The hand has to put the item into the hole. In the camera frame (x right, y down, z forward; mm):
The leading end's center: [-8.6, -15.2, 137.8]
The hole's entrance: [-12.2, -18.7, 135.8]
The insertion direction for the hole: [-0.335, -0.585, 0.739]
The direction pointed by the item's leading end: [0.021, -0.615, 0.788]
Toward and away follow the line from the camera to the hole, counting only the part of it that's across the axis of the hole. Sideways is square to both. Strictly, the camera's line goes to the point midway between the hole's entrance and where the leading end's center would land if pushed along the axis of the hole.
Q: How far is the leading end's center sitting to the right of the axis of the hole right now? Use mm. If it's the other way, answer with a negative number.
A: 1.4

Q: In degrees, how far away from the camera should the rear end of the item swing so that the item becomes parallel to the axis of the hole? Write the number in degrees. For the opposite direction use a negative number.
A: 9

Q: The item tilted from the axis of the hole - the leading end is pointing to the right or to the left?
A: right

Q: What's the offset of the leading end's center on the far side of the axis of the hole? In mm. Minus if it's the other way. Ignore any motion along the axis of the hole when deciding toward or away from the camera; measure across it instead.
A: 4.9
